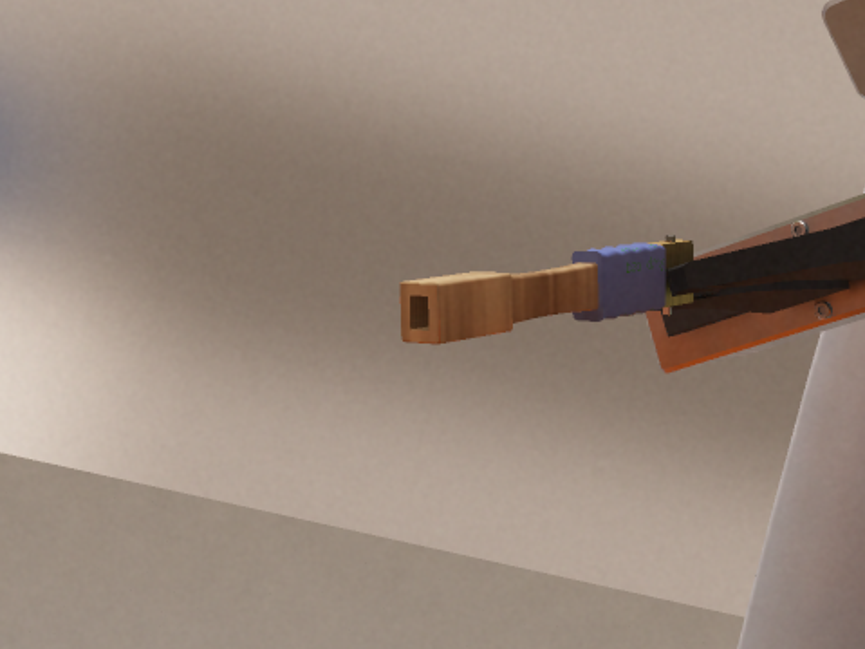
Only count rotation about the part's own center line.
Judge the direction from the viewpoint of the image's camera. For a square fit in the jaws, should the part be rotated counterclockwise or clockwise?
Counterclockwise

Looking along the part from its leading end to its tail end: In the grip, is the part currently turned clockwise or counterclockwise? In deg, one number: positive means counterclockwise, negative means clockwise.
-18

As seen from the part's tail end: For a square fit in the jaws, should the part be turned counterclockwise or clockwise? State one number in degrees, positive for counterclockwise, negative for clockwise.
-18
